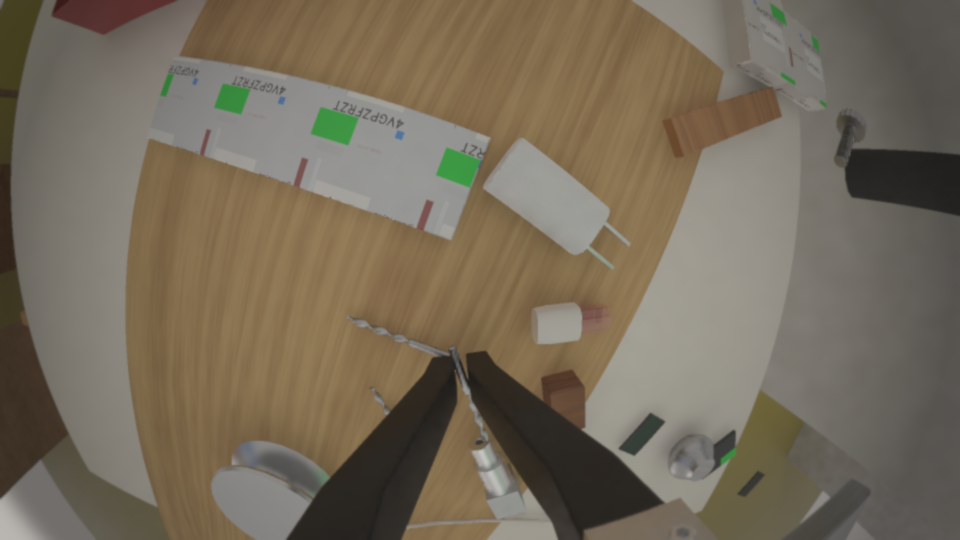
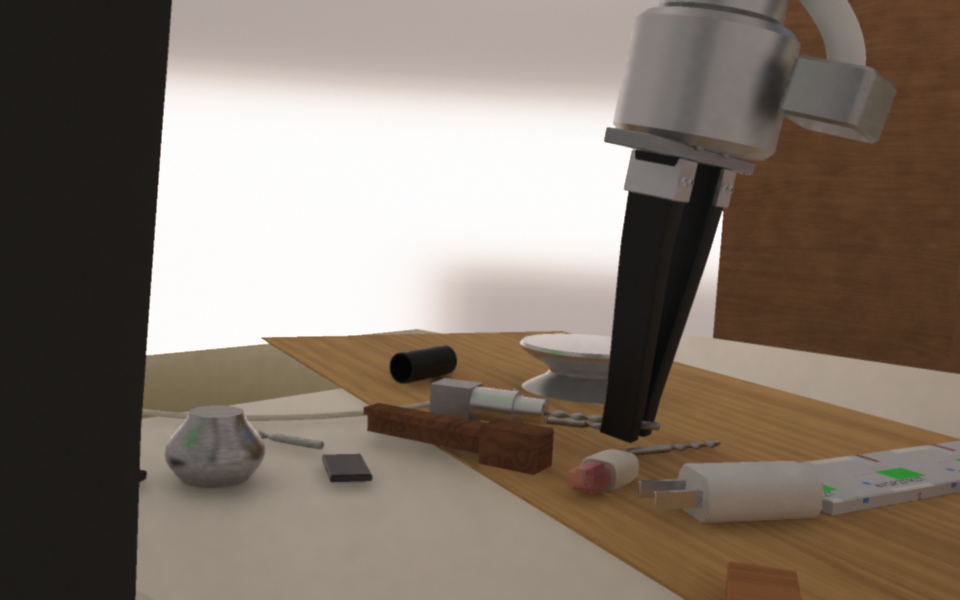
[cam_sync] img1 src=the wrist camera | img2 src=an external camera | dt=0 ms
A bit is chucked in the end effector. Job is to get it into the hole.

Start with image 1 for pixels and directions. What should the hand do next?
Tilt the bit's back end 2° left, pivoting on its leading end. Shift the bit 3.5 mm left and 1.4 mm away from the camera. Then slide it straight in.
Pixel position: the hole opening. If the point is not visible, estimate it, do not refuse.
(479,441)
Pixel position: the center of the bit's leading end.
(485,439)
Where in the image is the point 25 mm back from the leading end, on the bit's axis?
(471,400)
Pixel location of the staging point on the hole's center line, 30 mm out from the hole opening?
(458,395)
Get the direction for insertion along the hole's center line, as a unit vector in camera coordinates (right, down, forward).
[0.31, 0.92, 0.24]
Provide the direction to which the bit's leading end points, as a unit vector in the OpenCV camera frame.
[0.27, 0.93, 0.26]
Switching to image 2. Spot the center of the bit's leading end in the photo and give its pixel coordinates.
(545,412)
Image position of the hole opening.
(545,412)
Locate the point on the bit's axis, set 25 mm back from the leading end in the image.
(596,418)
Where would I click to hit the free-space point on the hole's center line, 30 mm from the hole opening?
(607,420)
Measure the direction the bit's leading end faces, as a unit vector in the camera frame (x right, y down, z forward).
[-0.92, -0.07, 0.39]
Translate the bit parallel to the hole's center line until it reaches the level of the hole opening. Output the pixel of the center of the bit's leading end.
(543,412)
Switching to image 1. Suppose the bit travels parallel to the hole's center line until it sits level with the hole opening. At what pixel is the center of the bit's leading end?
(486,440)
